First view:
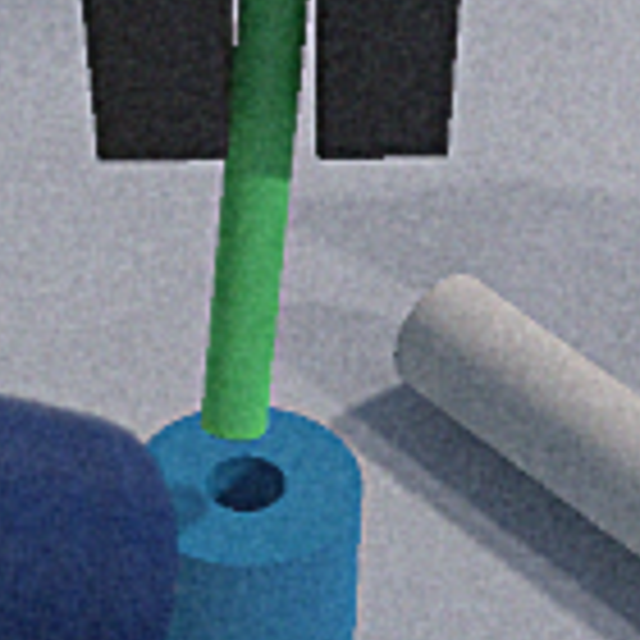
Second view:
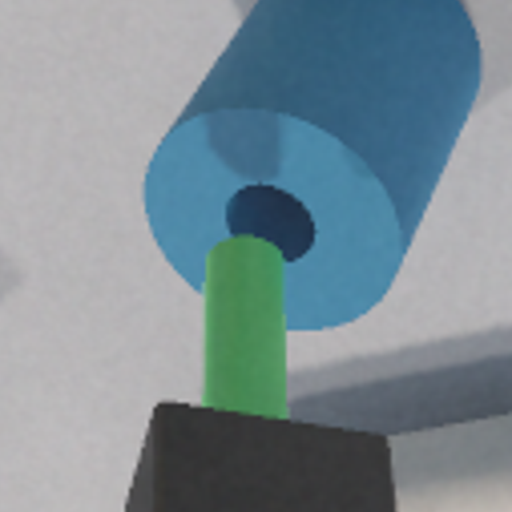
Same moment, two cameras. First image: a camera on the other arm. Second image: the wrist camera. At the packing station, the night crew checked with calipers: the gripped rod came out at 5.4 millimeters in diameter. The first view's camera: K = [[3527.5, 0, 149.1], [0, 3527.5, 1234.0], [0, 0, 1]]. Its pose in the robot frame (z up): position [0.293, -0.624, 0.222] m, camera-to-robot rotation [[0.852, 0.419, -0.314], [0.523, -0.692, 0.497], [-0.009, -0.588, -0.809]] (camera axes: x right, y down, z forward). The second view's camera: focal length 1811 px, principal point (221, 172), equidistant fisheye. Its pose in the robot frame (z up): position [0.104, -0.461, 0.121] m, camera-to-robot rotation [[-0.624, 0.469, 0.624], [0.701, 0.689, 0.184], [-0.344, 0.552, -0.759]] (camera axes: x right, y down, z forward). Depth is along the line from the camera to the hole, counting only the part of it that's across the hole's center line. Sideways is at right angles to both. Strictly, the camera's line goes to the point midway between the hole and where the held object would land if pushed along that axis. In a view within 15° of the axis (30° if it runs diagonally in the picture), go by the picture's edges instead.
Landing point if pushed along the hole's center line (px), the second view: (271, 211)
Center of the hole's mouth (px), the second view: (270, 224)
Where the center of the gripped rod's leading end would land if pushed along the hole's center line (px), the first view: (231, 484)

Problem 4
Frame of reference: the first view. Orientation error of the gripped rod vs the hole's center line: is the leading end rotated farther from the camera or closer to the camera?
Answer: Closer

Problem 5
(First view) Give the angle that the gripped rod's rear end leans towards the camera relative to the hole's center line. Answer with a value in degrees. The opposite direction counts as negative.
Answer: -21.0

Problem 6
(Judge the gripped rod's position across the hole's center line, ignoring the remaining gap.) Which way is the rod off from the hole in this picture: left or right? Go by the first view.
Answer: left

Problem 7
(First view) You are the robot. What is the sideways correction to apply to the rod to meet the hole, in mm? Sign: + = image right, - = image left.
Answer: +1.1 mm
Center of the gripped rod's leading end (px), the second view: (244, 260)
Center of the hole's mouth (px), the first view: (245, 483)
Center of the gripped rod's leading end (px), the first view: (232, 430)
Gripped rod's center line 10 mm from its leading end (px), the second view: (244, 374)
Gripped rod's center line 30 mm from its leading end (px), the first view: (269, 51)
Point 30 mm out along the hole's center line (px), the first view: (250, 179)
